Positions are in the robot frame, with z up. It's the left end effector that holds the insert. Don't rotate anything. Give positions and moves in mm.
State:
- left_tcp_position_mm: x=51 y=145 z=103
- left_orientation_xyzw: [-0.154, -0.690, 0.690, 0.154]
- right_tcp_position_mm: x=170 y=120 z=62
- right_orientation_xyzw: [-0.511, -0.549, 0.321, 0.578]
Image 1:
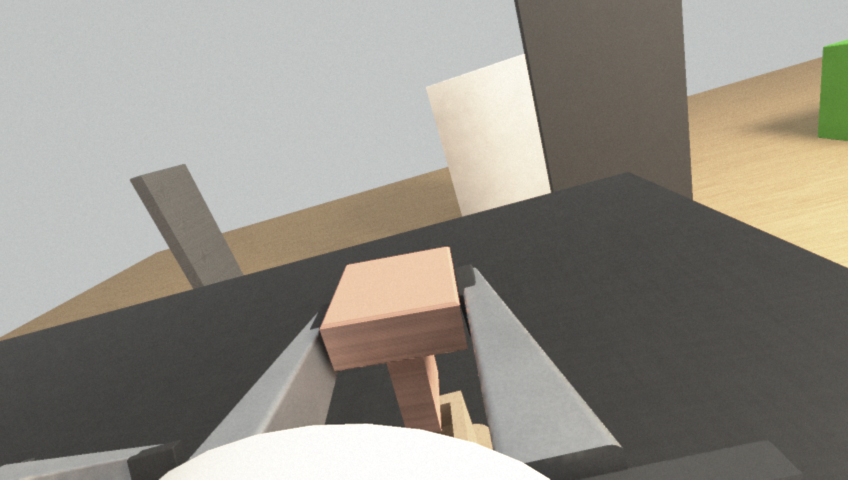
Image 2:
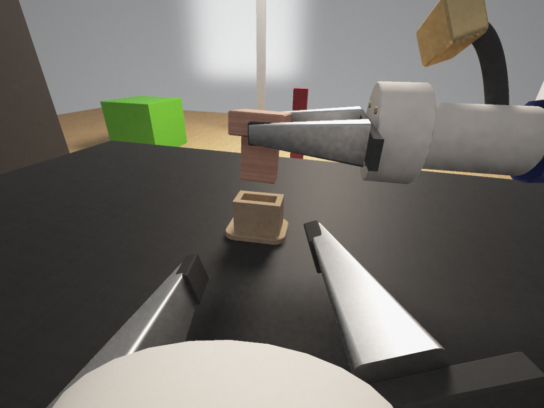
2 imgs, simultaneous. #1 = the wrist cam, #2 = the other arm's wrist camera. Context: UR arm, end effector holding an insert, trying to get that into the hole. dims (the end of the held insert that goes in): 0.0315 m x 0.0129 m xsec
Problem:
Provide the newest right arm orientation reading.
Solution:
[-0.511, -0.549, 0.321, 0.578]

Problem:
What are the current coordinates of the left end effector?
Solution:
x=51 y=145 z=103

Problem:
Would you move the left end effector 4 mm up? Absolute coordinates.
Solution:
x=51 y=145 z=107
